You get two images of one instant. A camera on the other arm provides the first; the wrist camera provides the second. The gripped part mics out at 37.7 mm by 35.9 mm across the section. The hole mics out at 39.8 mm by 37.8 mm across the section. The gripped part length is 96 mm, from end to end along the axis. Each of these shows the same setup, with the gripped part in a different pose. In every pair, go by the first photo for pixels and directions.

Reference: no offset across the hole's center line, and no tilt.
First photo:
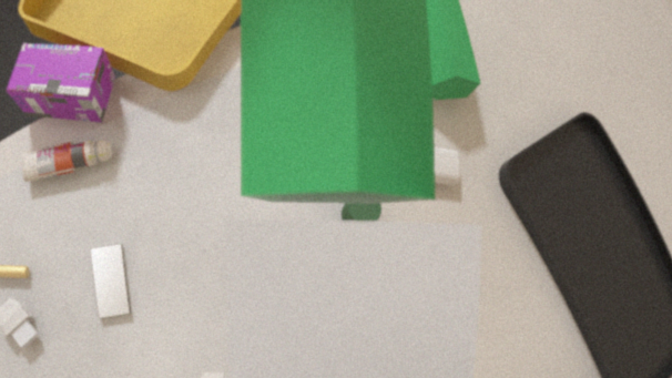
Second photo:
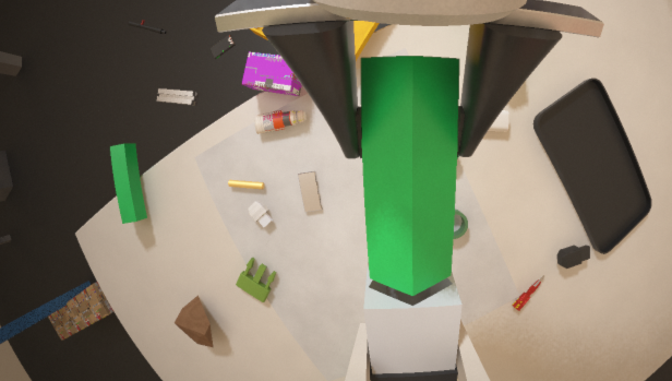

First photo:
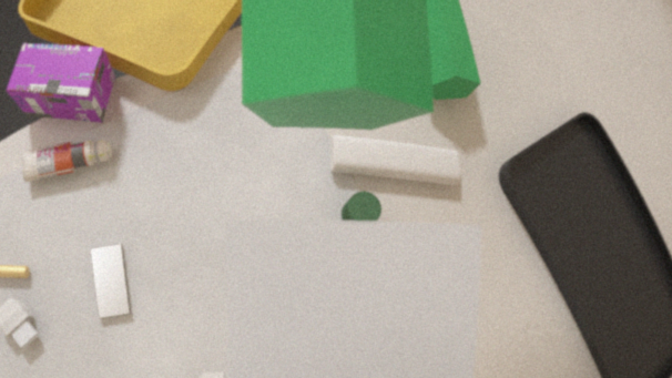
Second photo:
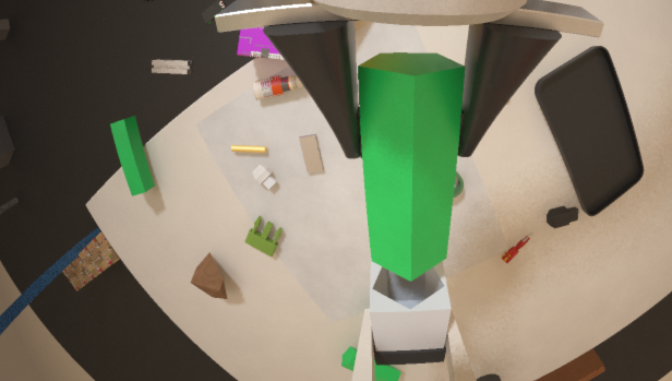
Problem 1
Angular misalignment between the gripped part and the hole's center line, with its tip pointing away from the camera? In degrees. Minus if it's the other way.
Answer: 0.0
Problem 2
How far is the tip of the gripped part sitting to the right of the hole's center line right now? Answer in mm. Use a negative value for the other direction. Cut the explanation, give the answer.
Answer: 0.1
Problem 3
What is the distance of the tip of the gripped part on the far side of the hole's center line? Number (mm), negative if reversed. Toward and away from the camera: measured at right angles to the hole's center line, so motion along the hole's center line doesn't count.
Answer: 0.3

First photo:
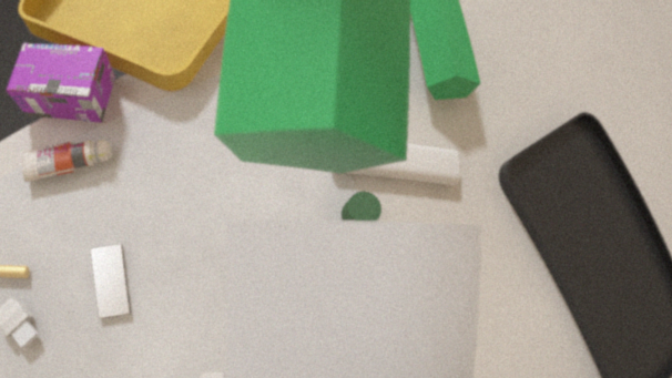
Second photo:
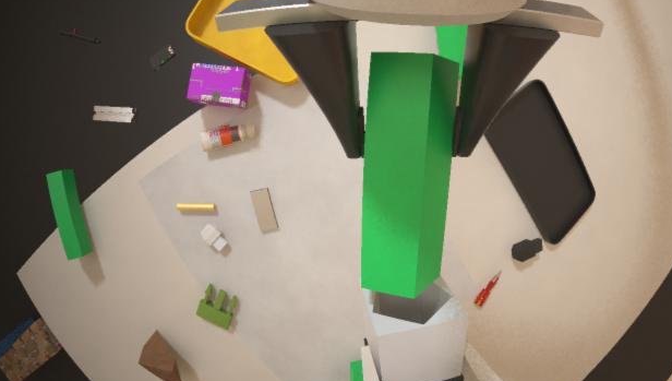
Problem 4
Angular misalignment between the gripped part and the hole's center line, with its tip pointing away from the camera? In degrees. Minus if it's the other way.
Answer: -4.8
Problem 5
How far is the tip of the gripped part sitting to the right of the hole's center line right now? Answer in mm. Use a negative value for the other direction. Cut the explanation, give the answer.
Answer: -5.6

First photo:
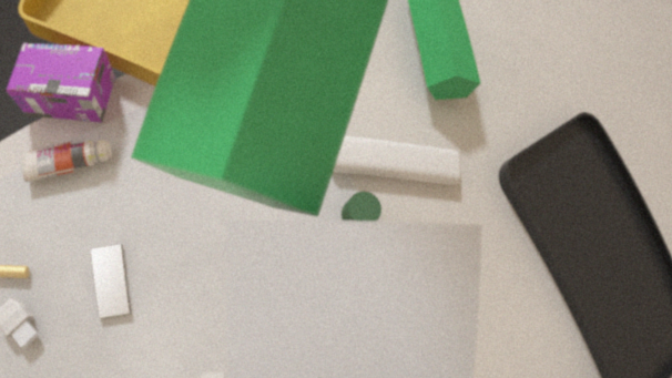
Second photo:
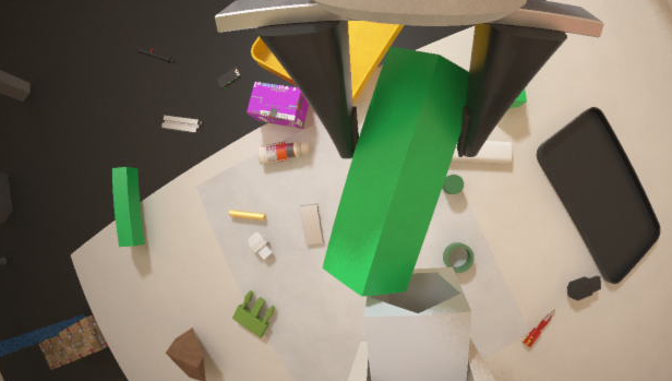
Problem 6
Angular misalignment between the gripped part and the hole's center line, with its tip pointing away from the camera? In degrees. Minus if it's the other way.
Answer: -0.8
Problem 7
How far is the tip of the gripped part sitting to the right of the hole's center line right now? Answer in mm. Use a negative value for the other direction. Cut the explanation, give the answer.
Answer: -22.1
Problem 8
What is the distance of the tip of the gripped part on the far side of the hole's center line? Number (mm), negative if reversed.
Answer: 0.2

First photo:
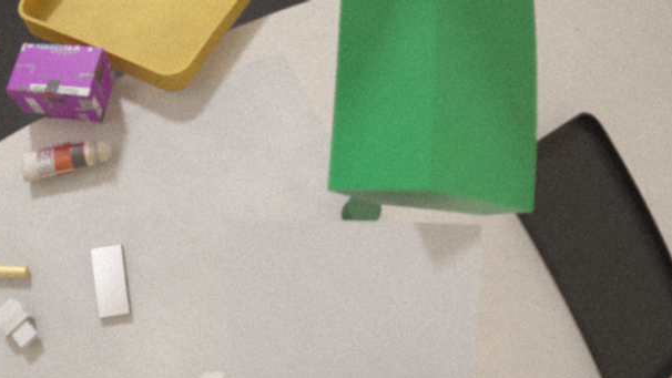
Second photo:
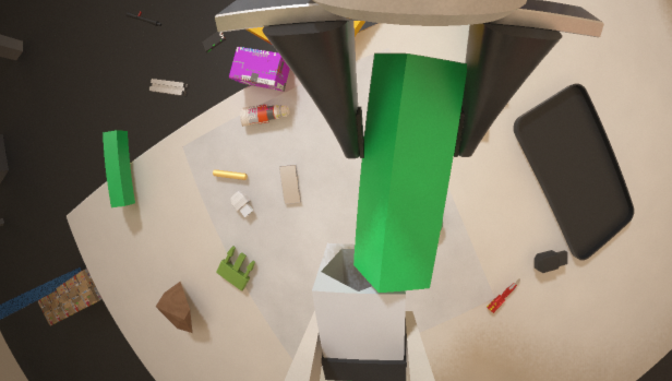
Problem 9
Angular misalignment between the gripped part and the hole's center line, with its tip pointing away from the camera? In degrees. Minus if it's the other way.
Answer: -1.8
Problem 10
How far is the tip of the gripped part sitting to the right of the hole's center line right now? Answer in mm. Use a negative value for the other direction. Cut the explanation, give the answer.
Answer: 18.5
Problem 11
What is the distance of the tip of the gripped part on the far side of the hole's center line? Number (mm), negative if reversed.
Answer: -4.2

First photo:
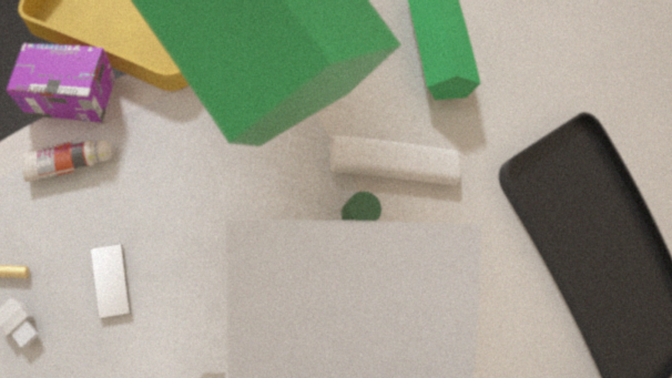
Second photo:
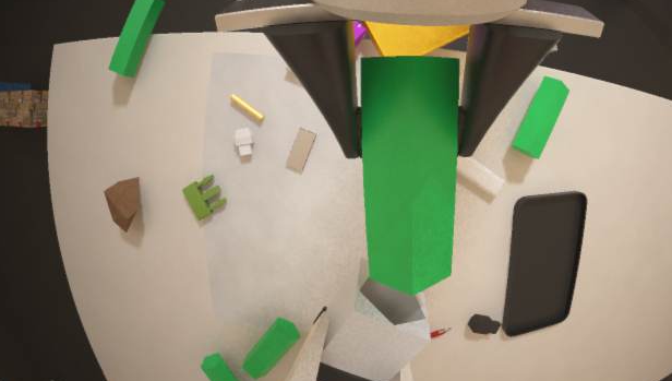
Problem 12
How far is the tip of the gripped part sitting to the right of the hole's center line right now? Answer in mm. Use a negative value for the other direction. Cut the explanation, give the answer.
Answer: -3.9
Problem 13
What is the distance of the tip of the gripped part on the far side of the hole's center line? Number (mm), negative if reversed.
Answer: -6.6
